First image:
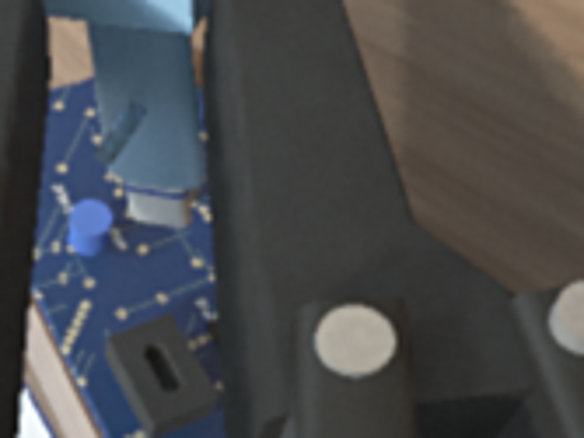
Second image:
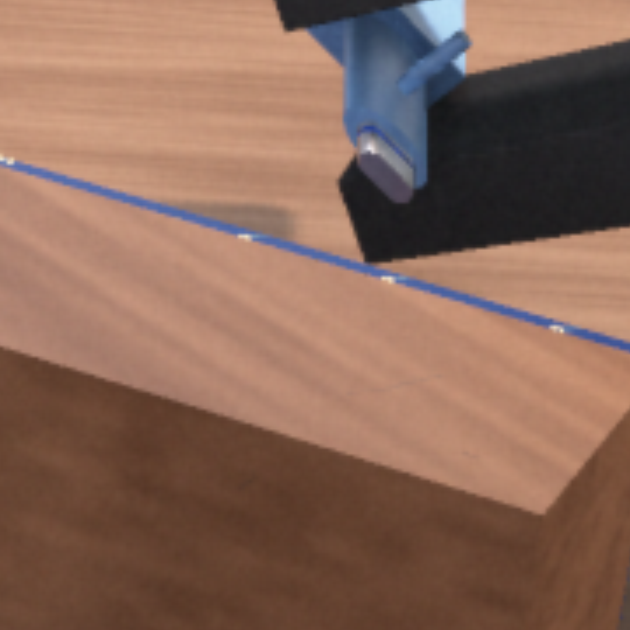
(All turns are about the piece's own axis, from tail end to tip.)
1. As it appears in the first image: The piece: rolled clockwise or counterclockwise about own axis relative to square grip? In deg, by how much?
clockwise, 23 deg
